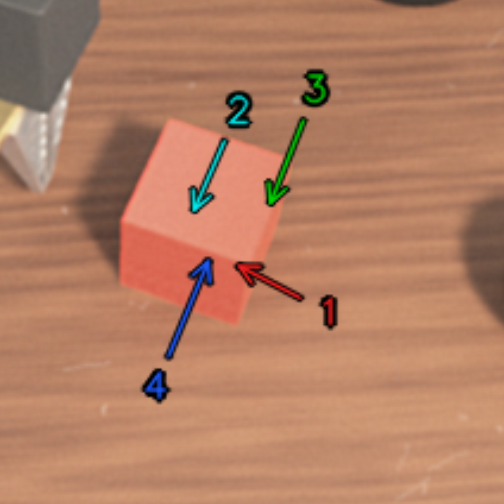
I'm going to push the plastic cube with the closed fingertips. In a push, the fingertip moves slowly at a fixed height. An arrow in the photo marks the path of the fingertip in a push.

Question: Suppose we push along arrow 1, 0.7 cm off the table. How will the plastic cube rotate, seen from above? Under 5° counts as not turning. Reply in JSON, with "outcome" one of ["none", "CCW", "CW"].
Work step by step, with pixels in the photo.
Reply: The push goes from (300, 298) to (239, 266).
In the photo, it goes mostly left.
The center of mass is at (203, 223). Projected to the push's height, it's at (200, 247).
The push's line passes through the center of mass.
Pushing left, through the center of mass, slides it with almost no turn.
Answer: {"outcome": "none"}
